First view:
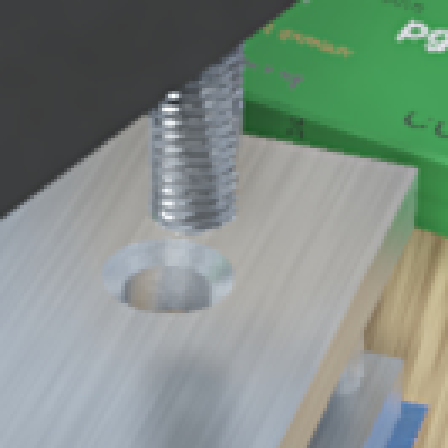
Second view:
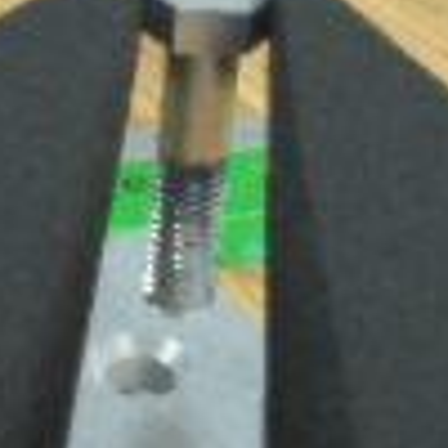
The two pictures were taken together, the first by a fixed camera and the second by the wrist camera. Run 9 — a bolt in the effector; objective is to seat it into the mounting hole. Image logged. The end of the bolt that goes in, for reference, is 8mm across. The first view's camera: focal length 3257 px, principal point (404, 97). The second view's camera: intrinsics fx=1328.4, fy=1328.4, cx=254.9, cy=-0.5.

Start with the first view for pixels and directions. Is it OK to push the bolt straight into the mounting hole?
No. Move the bolt 2.0 mm to the left and 3.0 mm away from the viewer. Then slide it straight in.
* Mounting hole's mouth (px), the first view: (168, 275)
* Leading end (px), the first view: (192, 212)
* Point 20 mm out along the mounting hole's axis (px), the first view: (173, 85)
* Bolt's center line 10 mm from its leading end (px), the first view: (195, 115)
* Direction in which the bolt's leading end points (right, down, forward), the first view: [-0.06, 0.85, 0.52]
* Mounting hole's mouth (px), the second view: (140, 363)
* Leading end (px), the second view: (178, 300)
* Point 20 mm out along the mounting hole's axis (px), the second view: (154, 207)
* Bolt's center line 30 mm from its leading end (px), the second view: (202, 49)
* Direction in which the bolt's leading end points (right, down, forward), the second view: [-0.10, 0.93, 0.35]
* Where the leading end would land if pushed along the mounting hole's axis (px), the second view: (172, 367)
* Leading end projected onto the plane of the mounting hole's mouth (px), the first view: (190, 295)
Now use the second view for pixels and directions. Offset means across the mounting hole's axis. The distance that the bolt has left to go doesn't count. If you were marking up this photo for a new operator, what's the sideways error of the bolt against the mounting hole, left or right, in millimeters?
Right, 3.6 mm
